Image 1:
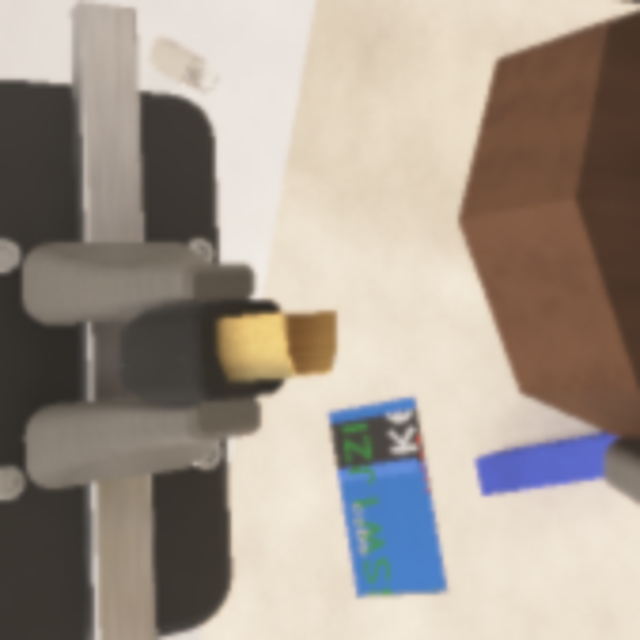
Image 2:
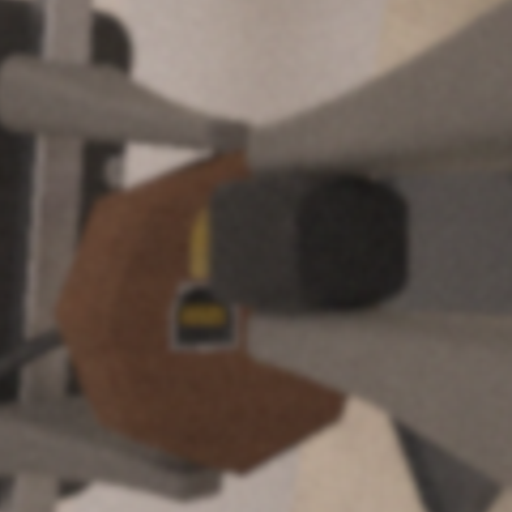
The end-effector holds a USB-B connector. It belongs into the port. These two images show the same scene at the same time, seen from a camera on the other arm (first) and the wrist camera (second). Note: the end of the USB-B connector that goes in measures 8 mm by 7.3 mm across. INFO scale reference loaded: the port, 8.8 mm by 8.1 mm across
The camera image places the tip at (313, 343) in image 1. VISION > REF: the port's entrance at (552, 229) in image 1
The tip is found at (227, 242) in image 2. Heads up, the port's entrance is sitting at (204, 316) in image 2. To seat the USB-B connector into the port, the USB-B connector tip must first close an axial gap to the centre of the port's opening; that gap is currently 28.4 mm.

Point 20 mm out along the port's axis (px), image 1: (424, 249)

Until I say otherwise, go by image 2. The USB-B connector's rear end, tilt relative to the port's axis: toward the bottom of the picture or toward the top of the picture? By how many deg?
1° down

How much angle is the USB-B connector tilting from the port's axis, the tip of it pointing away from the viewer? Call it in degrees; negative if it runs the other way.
5

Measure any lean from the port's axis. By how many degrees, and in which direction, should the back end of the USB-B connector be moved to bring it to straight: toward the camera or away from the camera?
5°, away from the camera
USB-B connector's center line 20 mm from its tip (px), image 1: (204, 351)
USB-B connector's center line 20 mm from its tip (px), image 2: (303, 243)

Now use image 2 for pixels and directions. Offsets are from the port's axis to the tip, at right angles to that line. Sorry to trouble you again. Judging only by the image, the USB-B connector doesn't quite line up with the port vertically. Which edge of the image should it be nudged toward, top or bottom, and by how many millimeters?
Bottom, 9.1 mm

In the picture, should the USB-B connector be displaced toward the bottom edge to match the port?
Yes

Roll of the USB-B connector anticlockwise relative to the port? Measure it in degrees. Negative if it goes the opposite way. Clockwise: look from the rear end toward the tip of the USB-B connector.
0

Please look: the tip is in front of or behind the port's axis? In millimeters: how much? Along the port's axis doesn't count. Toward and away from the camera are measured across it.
11.1 mm in front

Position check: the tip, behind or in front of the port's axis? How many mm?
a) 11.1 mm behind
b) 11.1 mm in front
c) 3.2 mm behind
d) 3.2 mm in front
b
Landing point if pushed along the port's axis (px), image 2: (133, 242)
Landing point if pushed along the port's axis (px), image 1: (493, 328)
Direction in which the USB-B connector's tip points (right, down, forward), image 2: [-0.37, -0.01, 0.93]

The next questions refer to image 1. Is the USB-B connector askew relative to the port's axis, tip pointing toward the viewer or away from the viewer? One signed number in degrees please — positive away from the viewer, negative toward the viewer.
5

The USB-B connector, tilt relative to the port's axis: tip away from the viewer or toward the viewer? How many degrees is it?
5° away

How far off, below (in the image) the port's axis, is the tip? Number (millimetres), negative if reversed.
9.3

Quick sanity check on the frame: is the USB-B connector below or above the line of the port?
Below
